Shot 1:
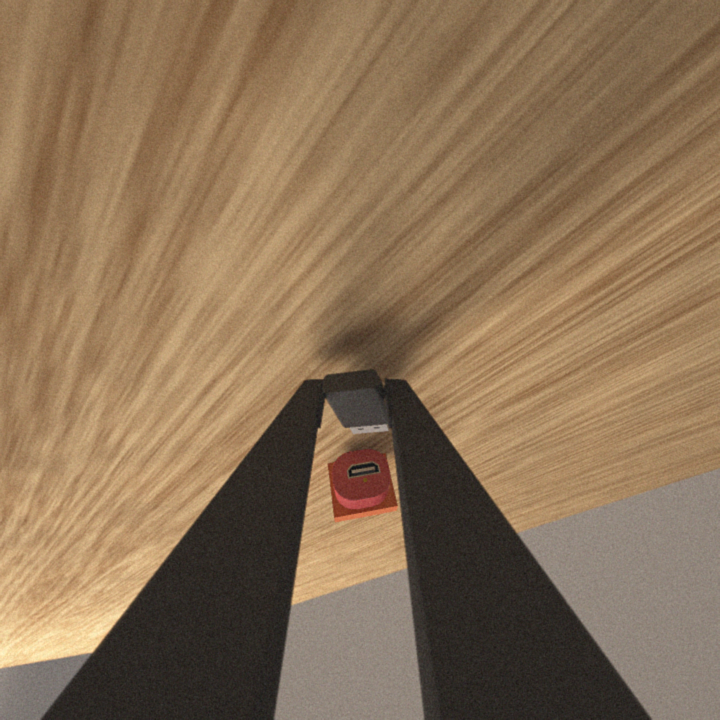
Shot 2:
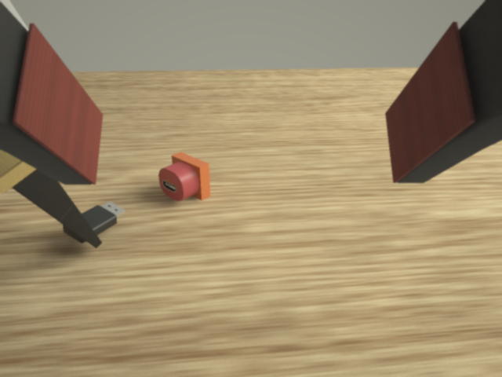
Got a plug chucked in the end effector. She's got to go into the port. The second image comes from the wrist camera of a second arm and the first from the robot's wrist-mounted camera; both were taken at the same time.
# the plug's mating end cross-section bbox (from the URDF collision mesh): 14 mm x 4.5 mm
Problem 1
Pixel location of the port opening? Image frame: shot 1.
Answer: [363, 469]
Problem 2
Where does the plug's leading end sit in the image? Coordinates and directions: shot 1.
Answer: [370, 427]
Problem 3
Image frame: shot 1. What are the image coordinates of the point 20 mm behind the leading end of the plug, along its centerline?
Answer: [360, 404]
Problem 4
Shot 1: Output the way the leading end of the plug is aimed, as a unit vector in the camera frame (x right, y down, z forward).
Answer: [0.20, 0.55, 0.81]
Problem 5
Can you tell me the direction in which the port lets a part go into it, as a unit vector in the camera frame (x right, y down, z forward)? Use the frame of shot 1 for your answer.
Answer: [0.01, 0.61, 0.79]
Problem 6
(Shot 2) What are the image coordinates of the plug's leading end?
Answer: [117, 207]
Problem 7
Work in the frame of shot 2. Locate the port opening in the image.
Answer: [169, 186]
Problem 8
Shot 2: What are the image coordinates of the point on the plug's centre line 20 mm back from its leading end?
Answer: [93, 221]
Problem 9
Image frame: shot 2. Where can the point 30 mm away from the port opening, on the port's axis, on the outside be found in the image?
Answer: [135, 201]
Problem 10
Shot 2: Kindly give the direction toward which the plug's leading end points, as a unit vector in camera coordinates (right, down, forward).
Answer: [0.50, -0.42, 0.76]
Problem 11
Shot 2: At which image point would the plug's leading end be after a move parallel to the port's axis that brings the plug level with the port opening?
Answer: [166, 186]
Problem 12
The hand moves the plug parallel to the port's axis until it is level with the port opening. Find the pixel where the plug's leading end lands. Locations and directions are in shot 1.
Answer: [369, 466]
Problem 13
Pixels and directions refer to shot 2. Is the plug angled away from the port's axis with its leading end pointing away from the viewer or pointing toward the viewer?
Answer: Away
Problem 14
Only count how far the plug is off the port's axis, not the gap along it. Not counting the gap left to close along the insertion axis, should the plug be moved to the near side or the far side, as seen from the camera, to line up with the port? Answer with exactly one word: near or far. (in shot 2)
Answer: near
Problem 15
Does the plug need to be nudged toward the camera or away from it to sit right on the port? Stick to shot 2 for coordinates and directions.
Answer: Toward it
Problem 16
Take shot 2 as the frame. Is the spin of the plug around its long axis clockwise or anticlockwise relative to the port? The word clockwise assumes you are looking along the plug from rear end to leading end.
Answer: Clockwise
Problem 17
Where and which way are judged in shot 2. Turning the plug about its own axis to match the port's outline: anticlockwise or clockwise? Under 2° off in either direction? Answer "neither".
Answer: Anticlockwise
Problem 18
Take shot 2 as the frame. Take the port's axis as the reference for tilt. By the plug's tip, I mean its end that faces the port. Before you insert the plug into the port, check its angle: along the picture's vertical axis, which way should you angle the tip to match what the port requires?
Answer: Down
